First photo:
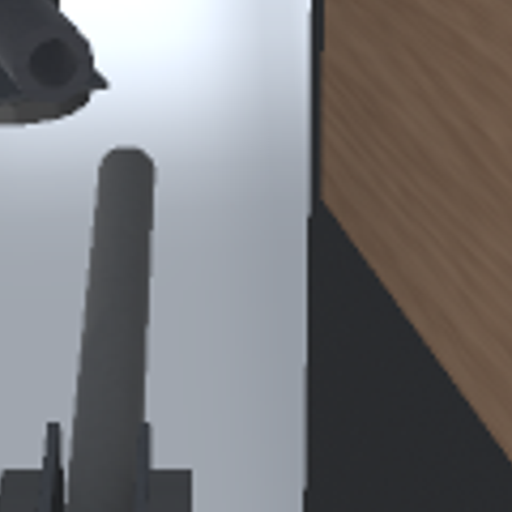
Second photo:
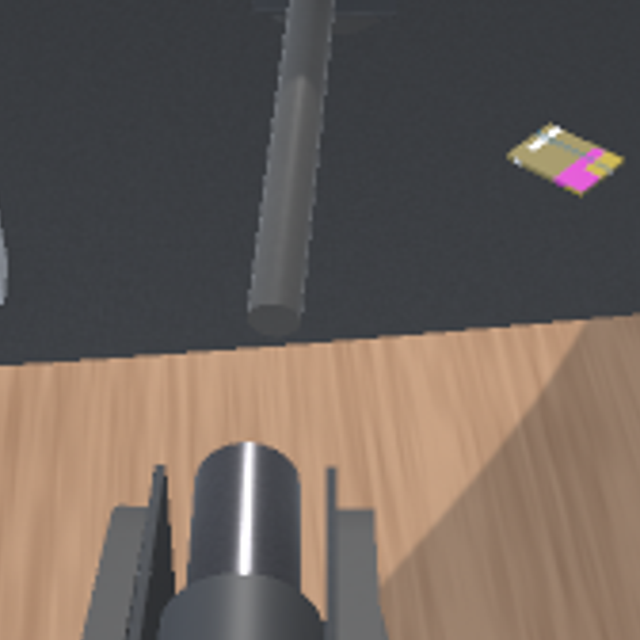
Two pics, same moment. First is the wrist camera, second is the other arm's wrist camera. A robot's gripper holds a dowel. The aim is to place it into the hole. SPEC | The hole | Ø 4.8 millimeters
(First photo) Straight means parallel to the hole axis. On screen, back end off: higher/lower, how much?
Lower, 6°
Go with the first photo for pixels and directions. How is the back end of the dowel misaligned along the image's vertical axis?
Tilted down
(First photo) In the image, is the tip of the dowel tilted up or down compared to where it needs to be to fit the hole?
up
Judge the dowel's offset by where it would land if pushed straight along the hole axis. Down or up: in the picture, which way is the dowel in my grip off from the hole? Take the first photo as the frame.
down
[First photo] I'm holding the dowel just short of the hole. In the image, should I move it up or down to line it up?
up
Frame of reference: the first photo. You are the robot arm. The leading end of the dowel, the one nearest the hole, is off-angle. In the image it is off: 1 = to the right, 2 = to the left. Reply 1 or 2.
1
